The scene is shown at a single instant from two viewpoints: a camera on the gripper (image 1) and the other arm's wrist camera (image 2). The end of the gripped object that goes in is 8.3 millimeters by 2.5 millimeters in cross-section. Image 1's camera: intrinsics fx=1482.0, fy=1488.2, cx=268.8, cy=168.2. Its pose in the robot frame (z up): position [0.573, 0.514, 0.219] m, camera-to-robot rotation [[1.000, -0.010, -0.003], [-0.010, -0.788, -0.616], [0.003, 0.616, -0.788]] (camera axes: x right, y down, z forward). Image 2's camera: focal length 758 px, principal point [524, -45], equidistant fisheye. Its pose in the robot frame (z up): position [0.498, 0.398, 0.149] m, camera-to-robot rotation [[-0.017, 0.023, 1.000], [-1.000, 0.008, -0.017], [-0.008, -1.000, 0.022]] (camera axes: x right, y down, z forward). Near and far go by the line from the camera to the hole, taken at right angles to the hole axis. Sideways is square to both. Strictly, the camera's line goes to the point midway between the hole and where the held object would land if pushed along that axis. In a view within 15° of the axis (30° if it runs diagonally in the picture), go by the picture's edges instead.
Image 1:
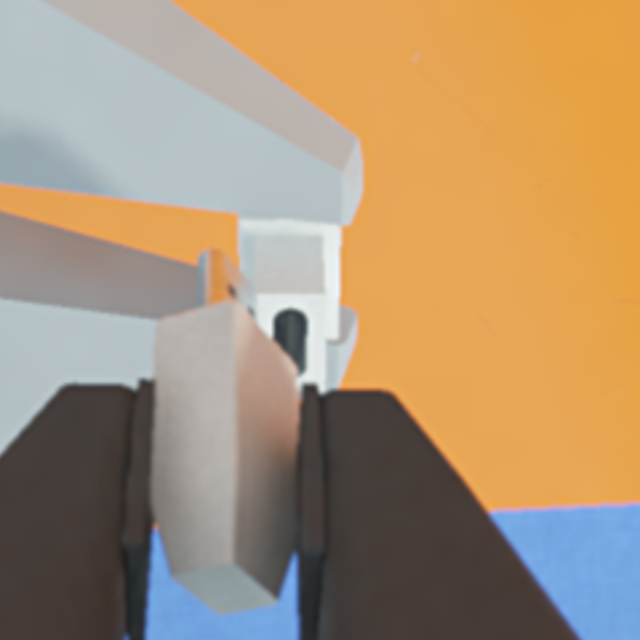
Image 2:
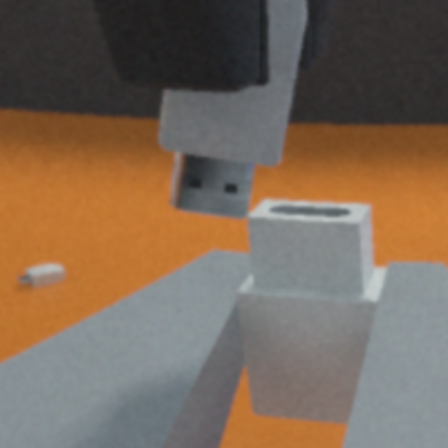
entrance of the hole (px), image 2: [309, 211]
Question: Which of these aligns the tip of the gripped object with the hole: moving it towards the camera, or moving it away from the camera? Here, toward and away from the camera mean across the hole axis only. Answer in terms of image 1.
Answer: away
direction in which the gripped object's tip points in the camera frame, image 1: [-0.01, -0.78, 0.63]
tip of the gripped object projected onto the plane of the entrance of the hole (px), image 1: [228, 265]
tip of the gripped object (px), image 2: [208, 211]
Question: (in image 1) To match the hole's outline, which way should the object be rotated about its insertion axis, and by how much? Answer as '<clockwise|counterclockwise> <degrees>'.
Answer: clockwise 25
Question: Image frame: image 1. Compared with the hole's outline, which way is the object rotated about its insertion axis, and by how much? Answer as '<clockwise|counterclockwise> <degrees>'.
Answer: counterclockwise 25
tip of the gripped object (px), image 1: [228, 273]
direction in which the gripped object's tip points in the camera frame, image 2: [-0.21, 0.98, -0.03]
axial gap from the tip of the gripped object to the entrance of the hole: 1.0 mm
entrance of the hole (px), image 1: [290, 343]
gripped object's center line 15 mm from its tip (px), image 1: [227, 429]
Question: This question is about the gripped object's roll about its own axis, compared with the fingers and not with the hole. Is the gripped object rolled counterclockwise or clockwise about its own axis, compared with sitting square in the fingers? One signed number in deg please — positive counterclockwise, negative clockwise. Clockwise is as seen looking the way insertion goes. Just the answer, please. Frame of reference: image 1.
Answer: 27
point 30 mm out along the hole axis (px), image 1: [296, 634]
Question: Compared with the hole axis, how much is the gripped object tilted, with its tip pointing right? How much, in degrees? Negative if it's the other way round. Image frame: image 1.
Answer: 0
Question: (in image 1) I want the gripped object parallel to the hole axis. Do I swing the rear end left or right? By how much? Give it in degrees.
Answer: 0 degrees
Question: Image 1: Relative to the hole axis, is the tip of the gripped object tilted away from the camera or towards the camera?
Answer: towards
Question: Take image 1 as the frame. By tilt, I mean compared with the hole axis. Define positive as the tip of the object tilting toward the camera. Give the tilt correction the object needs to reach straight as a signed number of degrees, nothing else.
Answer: -13
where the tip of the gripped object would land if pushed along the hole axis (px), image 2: [209, 220]
